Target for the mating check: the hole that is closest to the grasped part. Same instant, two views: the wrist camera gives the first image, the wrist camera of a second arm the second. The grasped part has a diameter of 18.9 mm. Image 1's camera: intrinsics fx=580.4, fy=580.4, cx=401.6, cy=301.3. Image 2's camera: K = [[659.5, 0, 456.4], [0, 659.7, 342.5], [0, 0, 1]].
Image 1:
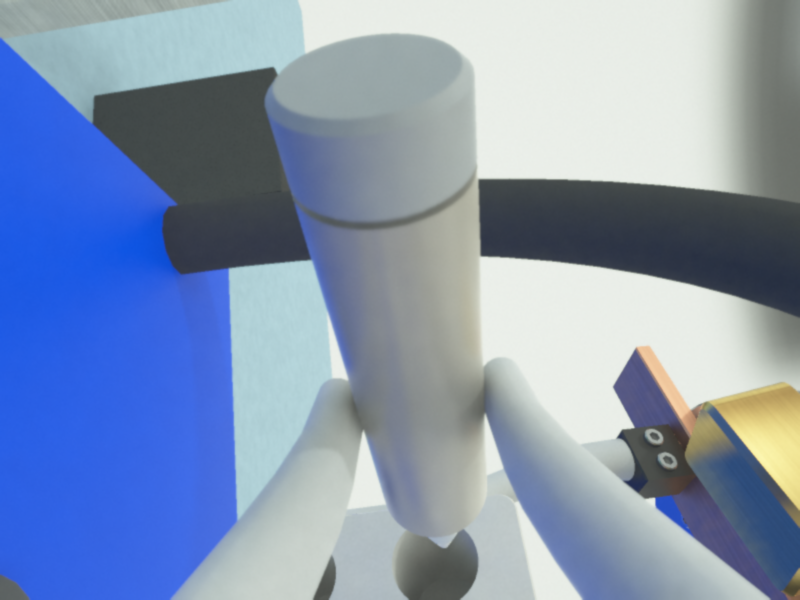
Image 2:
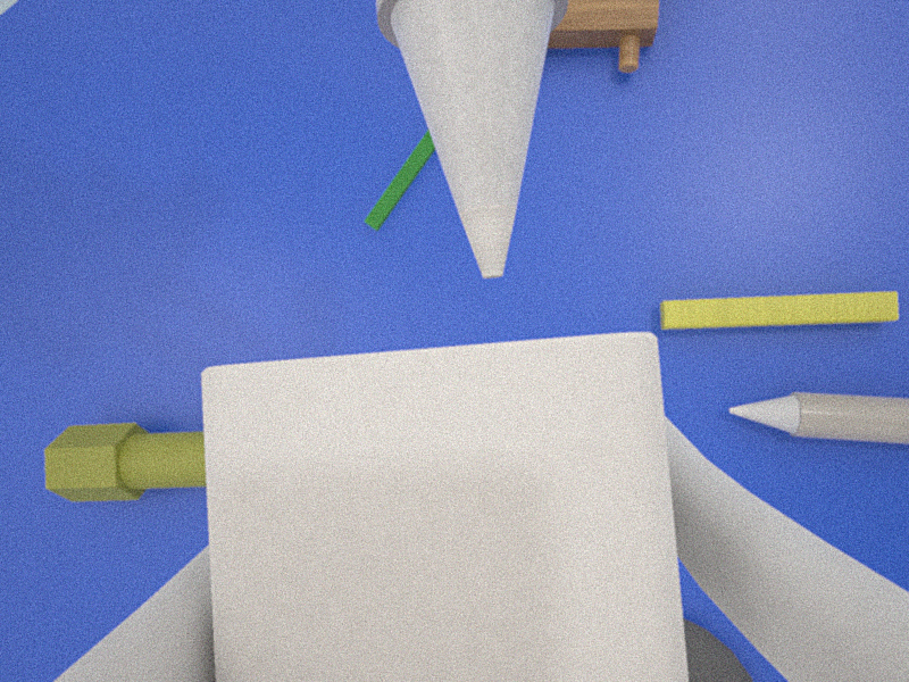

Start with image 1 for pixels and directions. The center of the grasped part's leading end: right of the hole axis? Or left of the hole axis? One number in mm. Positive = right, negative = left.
3.0
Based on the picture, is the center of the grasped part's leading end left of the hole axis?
no
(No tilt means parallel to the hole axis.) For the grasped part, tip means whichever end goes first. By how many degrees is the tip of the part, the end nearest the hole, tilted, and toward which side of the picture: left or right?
2.2° to the left
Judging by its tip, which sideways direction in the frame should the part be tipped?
Right
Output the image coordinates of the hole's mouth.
(434, 560)
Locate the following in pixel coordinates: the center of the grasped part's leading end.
(444, 543)
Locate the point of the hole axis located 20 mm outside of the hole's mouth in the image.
(422, 522)
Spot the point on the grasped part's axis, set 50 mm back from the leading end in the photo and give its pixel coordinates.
(422, 410)
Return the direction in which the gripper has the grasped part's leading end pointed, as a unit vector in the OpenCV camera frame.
[0.12, 0.70, 0.70]
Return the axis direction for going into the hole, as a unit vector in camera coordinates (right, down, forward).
[0.16, 0.69, 0.70]
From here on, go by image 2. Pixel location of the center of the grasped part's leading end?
(492, 276)
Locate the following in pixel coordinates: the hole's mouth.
(497, 354)
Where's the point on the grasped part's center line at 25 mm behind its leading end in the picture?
(473, 26)
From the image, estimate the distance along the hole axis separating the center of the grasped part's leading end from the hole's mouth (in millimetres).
7.6 mm
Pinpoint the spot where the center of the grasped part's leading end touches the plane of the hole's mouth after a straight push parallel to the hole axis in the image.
(498, 353)
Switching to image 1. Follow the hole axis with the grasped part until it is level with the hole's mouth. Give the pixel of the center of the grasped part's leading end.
(447, 557)
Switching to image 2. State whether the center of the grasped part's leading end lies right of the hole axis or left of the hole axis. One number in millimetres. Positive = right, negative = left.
0.1
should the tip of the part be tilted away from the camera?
no
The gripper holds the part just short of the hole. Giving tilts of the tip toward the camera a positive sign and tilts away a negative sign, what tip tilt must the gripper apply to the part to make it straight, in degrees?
+2.3°
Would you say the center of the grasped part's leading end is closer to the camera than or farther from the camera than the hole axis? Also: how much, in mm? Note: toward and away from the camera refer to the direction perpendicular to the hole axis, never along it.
closer, 3.0 mm
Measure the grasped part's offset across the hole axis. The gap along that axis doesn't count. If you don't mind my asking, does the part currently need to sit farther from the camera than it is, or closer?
farther
